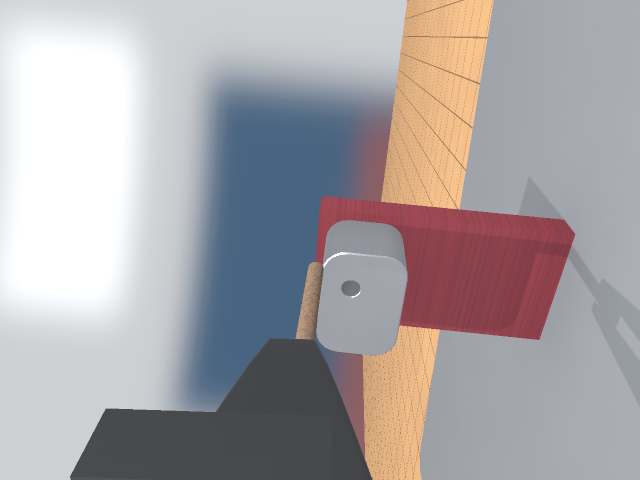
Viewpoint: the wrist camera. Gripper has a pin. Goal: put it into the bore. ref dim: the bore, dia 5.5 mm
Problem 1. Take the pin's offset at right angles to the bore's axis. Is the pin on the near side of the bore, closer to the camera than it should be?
Yes
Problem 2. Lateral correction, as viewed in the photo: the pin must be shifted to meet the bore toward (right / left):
Right
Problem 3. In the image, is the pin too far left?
Yes
